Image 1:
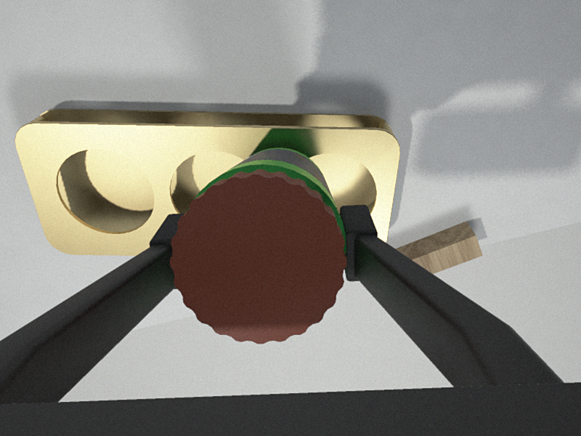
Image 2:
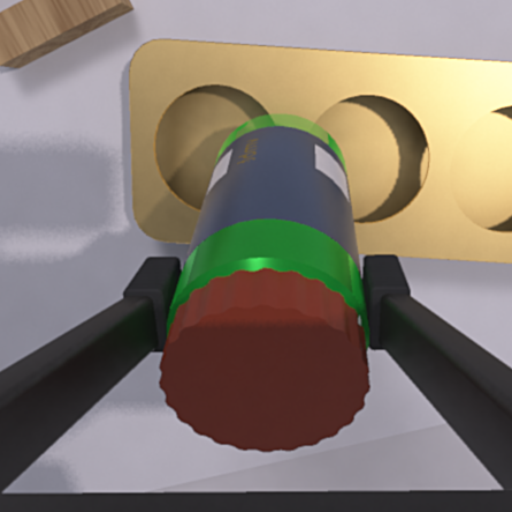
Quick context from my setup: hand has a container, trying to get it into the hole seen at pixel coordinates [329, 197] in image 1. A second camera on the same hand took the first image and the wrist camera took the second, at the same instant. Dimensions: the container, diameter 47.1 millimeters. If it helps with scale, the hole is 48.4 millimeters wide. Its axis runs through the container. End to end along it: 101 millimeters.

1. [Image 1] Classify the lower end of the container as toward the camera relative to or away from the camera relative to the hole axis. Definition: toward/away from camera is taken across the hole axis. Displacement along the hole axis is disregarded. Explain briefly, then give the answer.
Leading end at (279, 197), hole at (329, 197)
Gap along the axis ≈ 11.4 mm
Pushed straight in, it lands at (279, 186)
Its miss has a component of 13.4 px toward the camera
Scale that way ≈ 1.76 px/mm
Offset = 13.4 / 1.76 = 7.6 mm
Answer: Toward
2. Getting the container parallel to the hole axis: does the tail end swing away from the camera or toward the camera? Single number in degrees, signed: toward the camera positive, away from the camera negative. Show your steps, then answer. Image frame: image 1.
Leading end at (279, 197)
50 mm back along its center line: (272, 219)
If it were straight, that would be at (275, 259)
The difference has a component of 36.2 px toward the camera
At about 2.23 px/mm, that's 36.2 / 2.23 = 16.2 mm
Its tail end leans asin(16.2 / 50) = 19° that way, so its leading end points away from the camera
Answer: -19
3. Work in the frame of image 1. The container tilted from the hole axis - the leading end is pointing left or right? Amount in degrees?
0°
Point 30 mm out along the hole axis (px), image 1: (333, 229)
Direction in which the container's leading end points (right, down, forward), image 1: [0.02, -0.21, 0.98]
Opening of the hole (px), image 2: (217, 151)
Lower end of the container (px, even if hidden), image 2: (281, 175)
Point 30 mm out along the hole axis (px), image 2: (202, 159)
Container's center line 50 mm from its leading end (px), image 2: (275, 252)
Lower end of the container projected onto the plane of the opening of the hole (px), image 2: (282, 171)
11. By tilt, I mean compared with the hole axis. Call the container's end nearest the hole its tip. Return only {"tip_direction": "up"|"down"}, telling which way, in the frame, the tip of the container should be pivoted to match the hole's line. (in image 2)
{"tip_direction": "down"}
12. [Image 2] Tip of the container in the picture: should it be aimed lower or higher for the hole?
lower
